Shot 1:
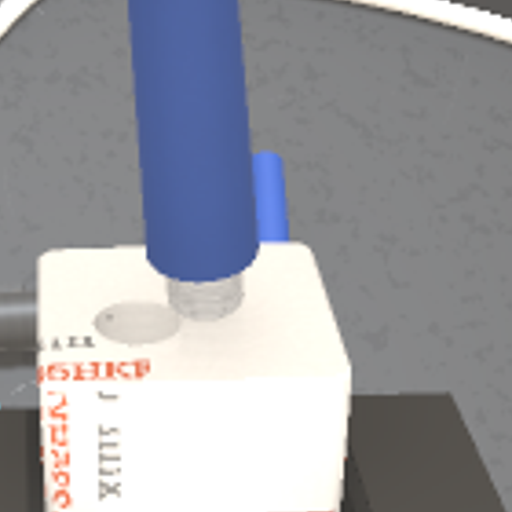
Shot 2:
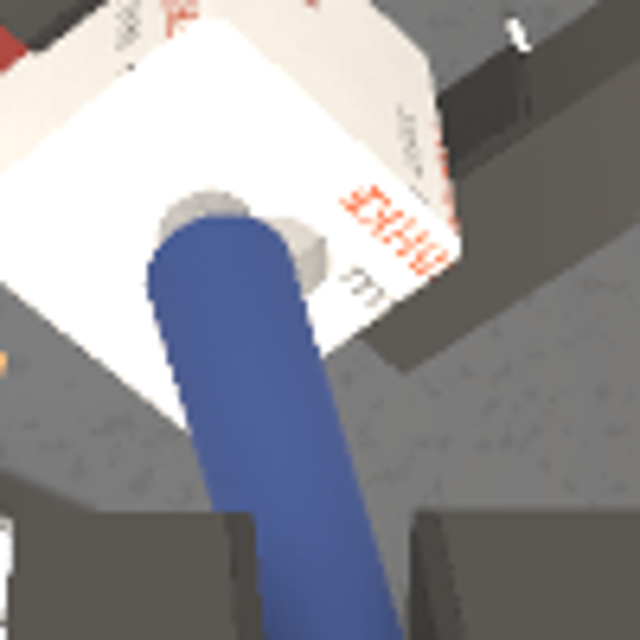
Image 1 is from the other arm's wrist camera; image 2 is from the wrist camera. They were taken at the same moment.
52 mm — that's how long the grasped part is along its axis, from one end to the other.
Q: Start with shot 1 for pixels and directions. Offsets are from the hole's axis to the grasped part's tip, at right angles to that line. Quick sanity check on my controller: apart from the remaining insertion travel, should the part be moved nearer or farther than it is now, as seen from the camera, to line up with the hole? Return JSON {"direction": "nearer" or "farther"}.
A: {"direction": "nearer"}
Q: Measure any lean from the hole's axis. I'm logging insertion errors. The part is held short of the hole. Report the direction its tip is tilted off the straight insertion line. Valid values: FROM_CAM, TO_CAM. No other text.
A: FROM_CAM
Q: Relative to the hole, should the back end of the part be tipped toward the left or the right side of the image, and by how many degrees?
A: Toward the right side, 4 degrees
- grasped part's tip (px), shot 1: (206, 298)
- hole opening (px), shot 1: (137, 322)
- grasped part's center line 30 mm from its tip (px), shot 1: (184, 18)
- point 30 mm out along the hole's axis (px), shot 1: (134, 26)
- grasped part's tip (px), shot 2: (205, 230)
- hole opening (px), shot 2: (274, 262)
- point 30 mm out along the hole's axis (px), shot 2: (295, 530)
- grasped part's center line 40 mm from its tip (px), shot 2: (315, 594)
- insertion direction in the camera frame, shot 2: [-0.02, -0.68, 0.73]
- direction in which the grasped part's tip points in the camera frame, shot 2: [-0.16, -0.66, 0.73]
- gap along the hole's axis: 1.9 mm
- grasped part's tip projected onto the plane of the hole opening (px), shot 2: (204, 215)
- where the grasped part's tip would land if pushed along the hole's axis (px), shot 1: (205, 315)
